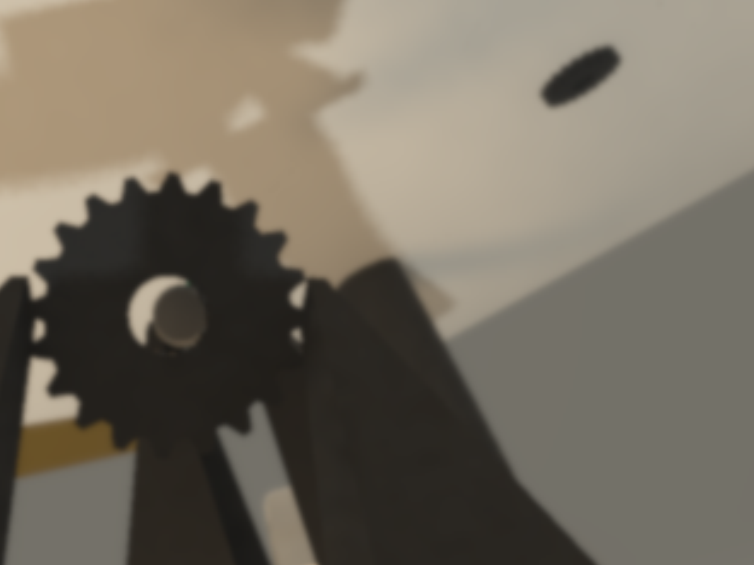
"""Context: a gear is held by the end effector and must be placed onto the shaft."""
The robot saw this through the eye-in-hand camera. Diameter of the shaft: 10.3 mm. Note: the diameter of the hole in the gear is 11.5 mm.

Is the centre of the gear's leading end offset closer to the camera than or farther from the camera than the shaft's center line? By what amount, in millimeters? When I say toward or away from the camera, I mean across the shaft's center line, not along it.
0 mm
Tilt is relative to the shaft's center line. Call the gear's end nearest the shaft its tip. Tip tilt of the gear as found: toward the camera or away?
As found, the tip is tilted 17° away from the camera.
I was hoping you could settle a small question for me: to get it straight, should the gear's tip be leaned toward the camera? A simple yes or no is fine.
Yes
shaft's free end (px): [180, 315]
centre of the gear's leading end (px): [167, 315]
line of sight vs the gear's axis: 2°
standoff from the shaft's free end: 8 mm
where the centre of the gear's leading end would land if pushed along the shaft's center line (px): [182, 315]
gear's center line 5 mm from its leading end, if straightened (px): [157, 314]
